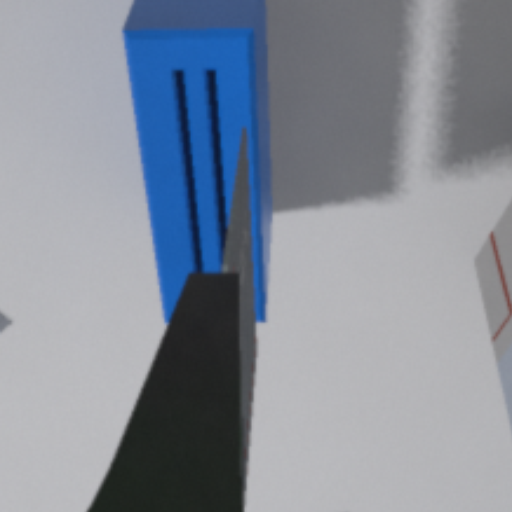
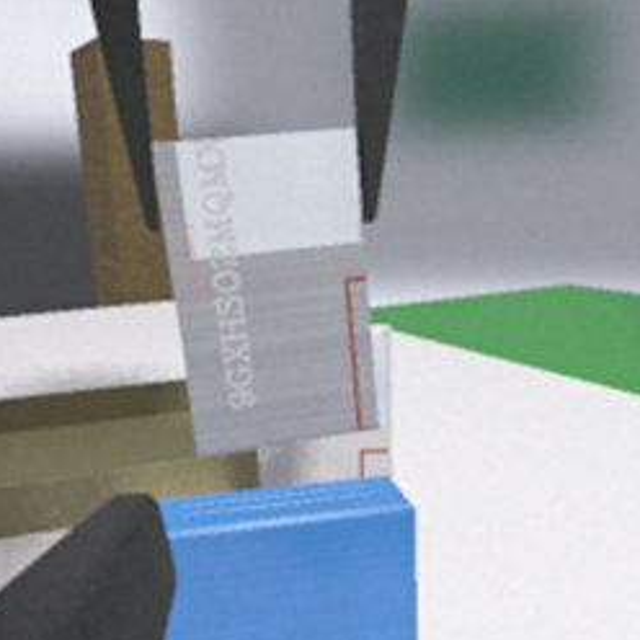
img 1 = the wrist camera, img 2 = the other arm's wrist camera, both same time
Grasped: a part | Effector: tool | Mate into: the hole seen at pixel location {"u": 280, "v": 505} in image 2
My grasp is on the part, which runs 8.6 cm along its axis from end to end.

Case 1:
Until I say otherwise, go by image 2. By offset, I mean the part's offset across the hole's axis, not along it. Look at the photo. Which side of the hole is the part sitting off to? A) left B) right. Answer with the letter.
B
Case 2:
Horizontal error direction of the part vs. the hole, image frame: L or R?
R
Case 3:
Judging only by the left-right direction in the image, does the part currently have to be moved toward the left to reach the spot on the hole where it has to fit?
Yes
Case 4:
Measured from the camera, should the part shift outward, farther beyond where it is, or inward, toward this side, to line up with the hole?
Inward
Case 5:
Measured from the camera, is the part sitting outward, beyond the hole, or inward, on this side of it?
Outward
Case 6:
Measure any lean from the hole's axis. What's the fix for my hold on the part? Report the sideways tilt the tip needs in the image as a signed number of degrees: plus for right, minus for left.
-3°
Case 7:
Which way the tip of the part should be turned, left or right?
It should be turned to the left.
